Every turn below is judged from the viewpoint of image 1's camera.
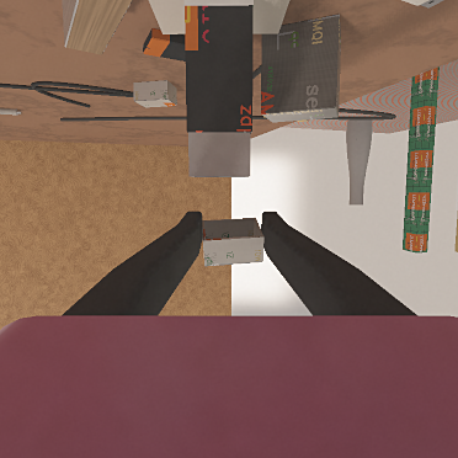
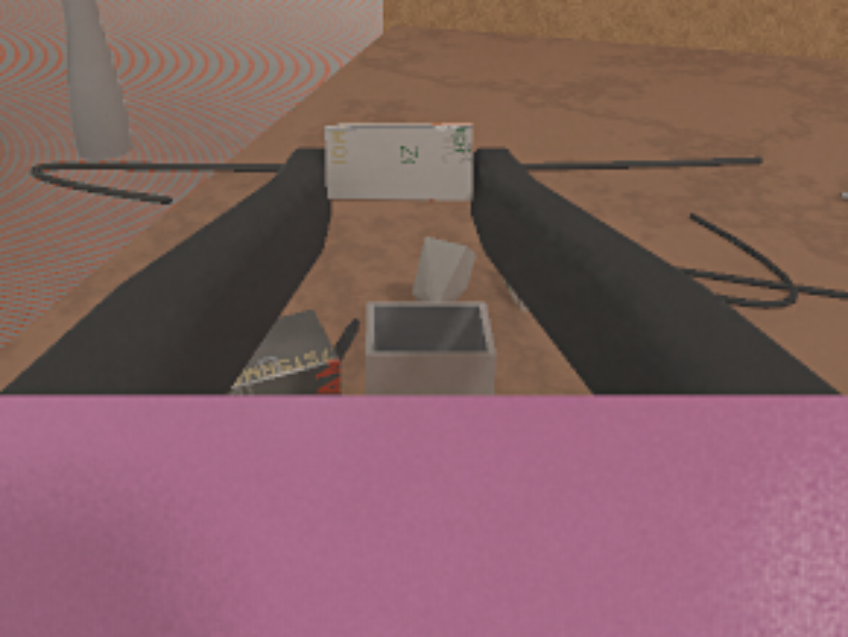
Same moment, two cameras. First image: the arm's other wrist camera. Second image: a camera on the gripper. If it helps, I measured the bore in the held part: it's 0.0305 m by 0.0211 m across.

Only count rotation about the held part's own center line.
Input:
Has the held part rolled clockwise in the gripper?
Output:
No
